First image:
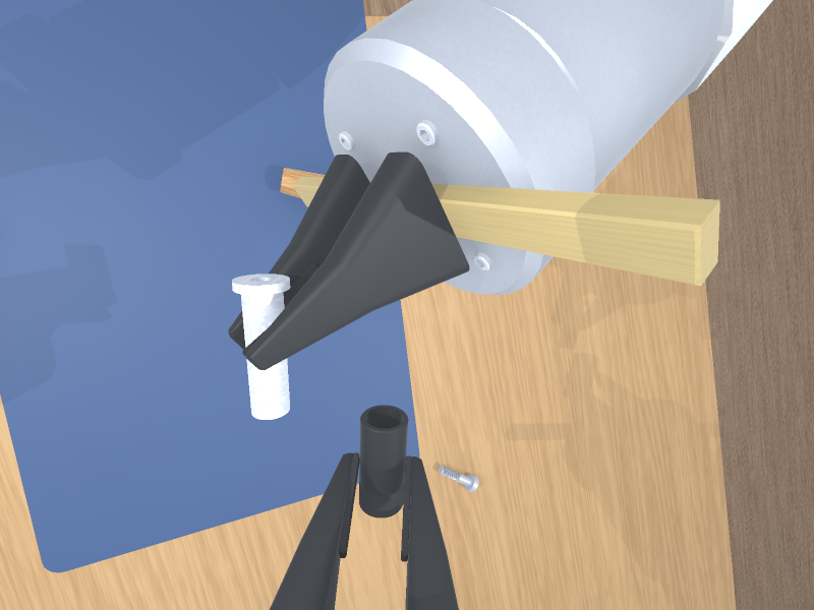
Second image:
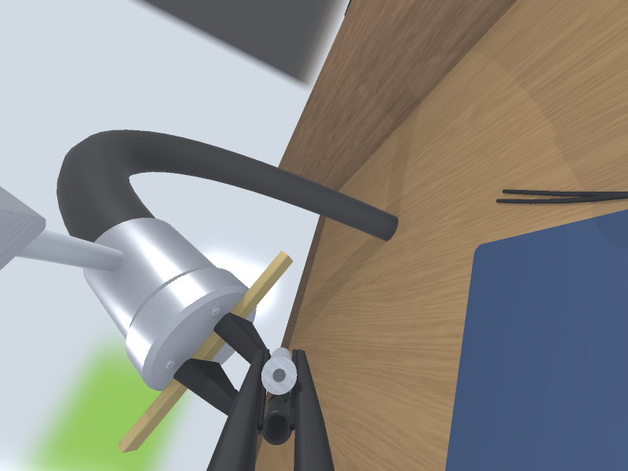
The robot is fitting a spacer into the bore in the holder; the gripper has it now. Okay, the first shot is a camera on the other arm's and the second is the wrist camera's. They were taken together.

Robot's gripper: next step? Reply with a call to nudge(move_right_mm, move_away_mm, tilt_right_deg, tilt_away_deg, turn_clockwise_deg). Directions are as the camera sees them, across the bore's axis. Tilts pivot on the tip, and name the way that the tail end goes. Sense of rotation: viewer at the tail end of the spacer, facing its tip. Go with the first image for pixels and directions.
nudge(29.1, 12.8, 1, -2, 0)
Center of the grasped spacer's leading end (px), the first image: (271,409)
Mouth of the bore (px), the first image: (384,417)
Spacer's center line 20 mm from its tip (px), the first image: (265,330)
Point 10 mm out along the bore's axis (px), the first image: (385,386)
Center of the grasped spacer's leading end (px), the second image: (281,358)
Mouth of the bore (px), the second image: (277,428)
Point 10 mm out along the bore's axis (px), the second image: (275,437)
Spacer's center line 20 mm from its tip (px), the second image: (280,367)
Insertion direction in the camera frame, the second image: [-0.05, 0.21, 0.98]
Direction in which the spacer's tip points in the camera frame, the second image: [-0.09, 0.21, 0.97]
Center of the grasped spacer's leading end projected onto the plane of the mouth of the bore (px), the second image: (282,353)
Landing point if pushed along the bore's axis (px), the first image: (273,454)

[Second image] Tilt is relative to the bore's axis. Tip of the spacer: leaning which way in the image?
Left

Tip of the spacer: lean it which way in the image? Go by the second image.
Right
